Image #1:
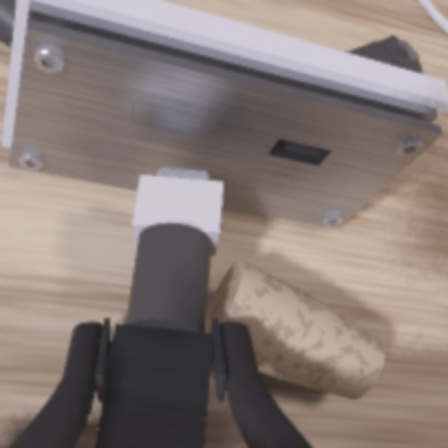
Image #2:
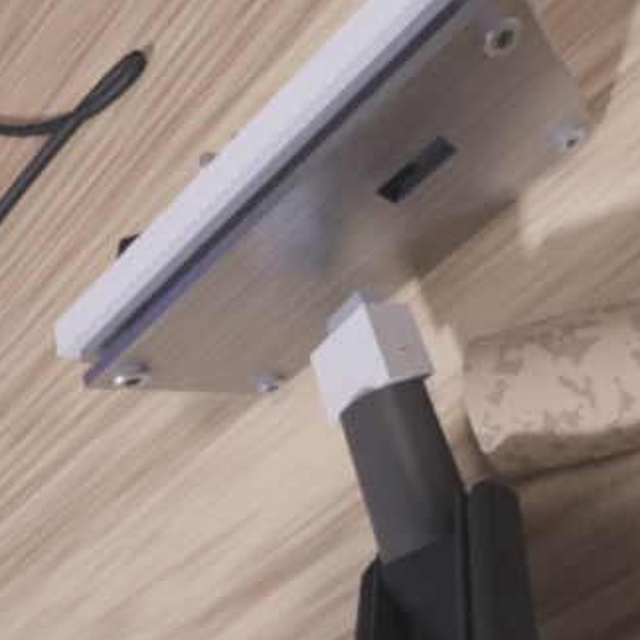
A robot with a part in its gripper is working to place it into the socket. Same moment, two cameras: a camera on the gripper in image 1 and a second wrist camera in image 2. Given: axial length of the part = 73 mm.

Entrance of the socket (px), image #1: (299, 152)
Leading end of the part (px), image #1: (183, 174)
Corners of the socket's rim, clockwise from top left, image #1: (279, 139), (331, 151), (318, 165), (268, 154)
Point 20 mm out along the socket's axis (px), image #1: (307, 219)
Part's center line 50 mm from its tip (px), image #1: (160, 360)
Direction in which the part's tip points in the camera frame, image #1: [0.11, -0.90, 0.43]
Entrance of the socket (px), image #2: (416, 171)
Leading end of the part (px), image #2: (349, 305)
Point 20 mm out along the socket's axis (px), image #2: (471, 257)
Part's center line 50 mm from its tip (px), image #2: (445, 584)
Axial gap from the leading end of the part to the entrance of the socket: 6.7 mm
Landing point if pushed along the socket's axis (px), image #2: (337, 279)
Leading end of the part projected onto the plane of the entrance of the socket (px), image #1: (183, 152)

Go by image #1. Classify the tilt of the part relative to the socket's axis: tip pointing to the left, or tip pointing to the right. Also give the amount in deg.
Right, 6°

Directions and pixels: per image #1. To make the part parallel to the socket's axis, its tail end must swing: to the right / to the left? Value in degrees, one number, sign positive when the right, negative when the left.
6

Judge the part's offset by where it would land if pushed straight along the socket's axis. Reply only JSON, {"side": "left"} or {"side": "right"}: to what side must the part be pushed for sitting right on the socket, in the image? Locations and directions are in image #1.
{"side": "right"}

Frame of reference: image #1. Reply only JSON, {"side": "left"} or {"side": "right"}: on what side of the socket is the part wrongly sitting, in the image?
{"side": "left"}

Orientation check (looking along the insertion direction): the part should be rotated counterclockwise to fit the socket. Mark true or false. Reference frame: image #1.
False

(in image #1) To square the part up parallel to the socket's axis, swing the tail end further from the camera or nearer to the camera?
Further
